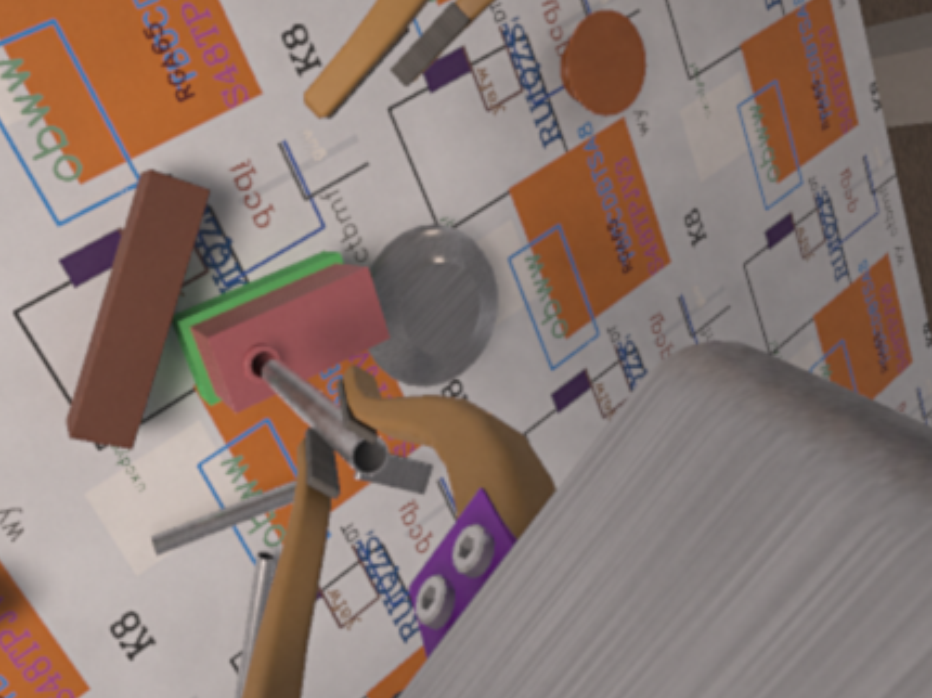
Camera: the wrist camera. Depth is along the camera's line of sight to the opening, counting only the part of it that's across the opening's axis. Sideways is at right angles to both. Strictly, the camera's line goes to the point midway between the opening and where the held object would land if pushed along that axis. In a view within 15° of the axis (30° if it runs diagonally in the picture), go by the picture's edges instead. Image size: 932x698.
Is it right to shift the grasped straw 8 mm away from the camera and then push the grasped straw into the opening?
No. Swing the grasped straw's back end 4° up in the image and 6° away from the camera, pivoting on its tip. Then make that move, and push it straight in.
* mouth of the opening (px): (263, 364)
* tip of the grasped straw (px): (274, 372)
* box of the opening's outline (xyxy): [250, 351, 276, 378]
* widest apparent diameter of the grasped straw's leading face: 27 px
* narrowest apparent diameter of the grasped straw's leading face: 25 px
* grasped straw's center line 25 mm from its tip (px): (293, 389)
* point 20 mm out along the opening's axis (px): (281, 375)
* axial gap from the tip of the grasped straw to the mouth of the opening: 31 mm
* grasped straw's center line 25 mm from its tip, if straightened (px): (301, 388)
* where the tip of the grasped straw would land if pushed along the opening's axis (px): (247, 356)
